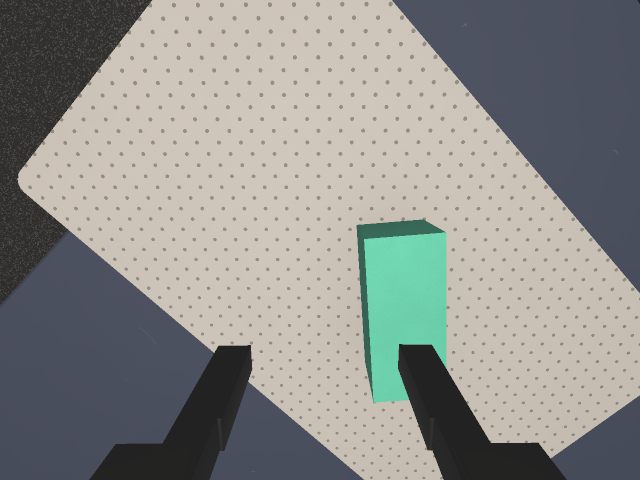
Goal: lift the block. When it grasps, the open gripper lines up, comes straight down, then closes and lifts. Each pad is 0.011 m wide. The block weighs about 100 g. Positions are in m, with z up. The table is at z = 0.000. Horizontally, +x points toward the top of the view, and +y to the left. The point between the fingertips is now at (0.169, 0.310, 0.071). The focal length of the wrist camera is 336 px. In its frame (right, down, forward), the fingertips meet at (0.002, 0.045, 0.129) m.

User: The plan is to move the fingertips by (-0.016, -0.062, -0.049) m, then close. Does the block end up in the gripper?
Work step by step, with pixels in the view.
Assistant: Open fingertips: (387, 332) and (492, 332)
Their height above the table: 0.022 m
Way in: a finger hits the block at (370, 355).
Answer: No.

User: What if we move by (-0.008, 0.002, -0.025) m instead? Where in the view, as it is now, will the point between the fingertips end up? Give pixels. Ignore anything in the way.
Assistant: (320, 341)

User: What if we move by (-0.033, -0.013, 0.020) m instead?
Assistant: (363, 477)
